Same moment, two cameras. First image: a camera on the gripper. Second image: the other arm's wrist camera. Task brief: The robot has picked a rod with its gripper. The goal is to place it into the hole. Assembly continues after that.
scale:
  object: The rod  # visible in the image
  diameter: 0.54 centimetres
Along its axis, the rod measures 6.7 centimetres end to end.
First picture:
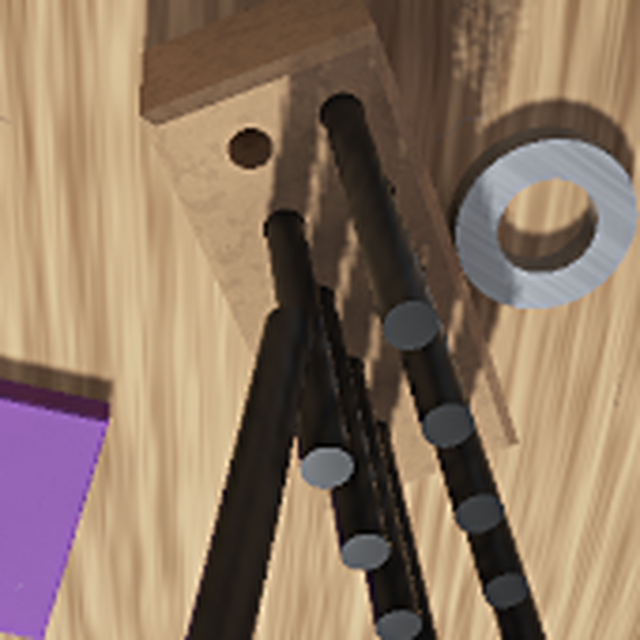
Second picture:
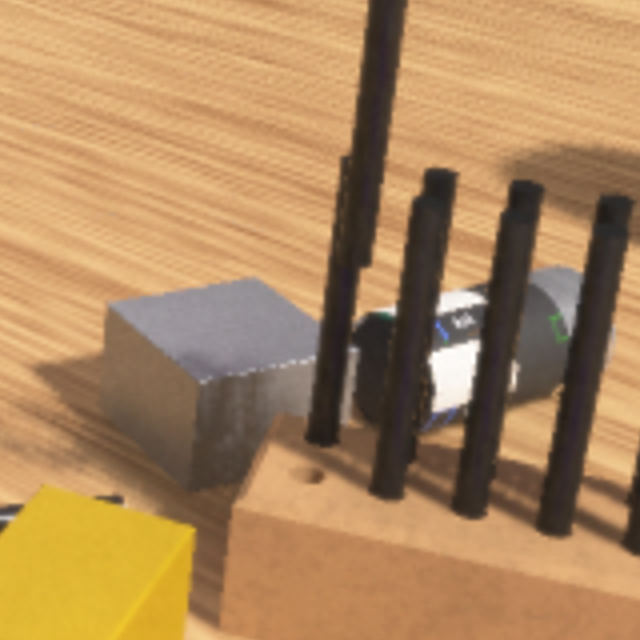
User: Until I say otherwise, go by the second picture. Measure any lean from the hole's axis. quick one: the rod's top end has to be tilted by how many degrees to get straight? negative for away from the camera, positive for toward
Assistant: -14°
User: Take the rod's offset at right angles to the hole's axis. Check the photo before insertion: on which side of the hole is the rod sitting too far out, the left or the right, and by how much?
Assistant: The right, 3 mm
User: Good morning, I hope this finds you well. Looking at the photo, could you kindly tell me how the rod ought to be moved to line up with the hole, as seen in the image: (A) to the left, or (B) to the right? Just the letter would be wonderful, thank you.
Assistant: A
